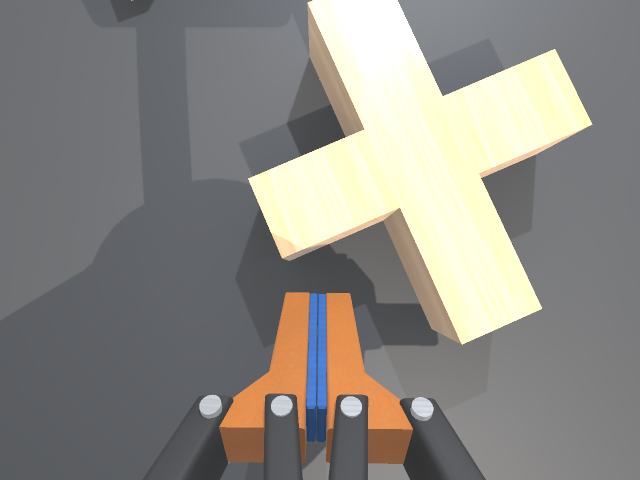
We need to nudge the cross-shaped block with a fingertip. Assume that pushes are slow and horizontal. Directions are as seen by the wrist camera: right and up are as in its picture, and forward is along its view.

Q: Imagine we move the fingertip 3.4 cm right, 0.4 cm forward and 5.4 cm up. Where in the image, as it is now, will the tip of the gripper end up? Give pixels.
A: [426, 137]

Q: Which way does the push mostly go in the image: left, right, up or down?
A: up

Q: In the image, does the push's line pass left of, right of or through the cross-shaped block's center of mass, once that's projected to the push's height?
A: Through it

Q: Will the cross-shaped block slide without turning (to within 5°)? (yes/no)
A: yes
